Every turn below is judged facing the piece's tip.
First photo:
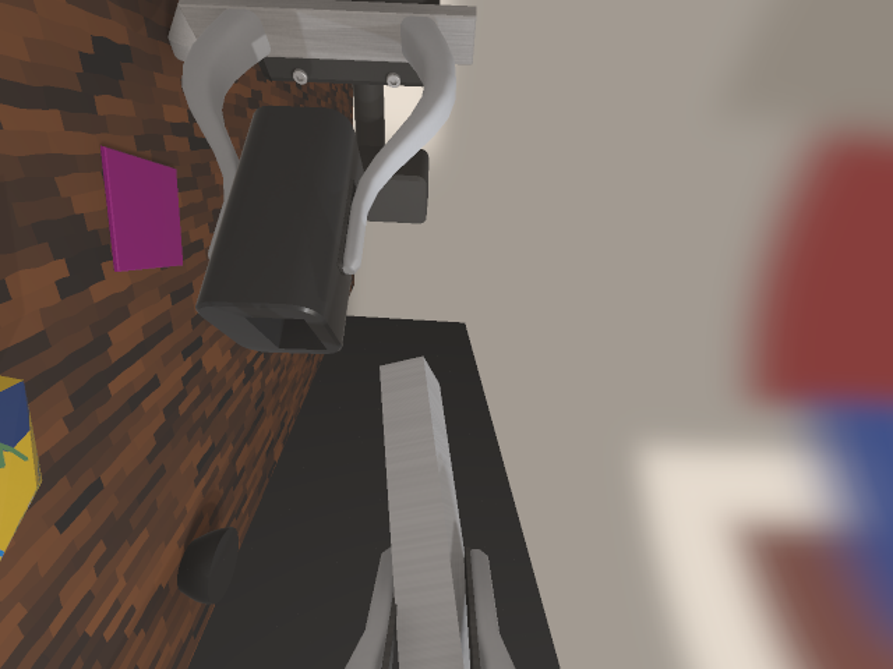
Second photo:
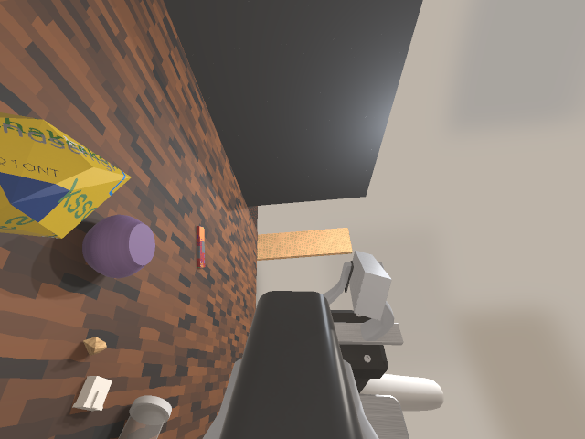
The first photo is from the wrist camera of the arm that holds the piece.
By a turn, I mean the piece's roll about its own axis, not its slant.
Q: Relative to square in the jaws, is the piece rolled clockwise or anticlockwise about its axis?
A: Clockwise

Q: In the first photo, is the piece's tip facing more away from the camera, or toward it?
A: Away
